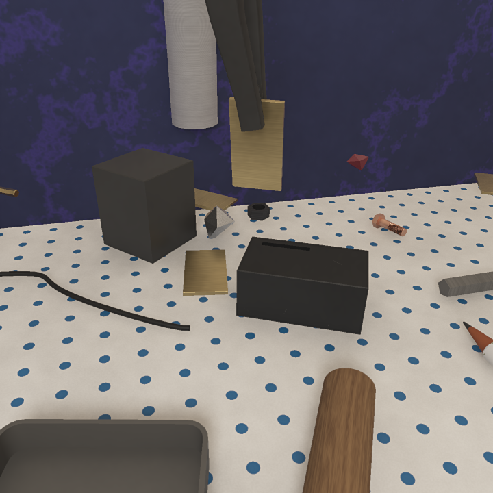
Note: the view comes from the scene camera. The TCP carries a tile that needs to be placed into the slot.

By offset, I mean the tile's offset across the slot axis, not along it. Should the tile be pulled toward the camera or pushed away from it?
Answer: pulled
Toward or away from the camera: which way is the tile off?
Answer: Away from the camera
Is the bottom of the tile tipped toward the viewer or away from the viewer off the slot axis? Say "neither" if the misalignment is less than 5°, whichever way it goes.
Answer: away
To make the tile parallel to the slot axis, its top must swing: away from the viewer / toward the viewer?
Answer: away
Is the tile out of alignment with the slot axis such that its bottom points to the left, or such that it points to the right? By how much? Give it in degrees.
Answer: right, 1°
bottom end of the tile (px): (257, 187)
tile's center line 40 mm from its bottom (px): (256, 133)
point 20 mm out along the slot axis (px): (287, 221)
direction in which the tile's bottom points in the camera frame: [0.02, 0.76, 0.65]
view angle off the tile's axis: 57°
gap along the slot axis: 44 mm
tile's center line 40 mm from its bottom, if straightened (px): (258, 129)
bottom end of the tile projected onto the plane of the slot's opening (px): (255, 243)
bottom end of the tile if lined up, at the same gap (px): (289, 190)
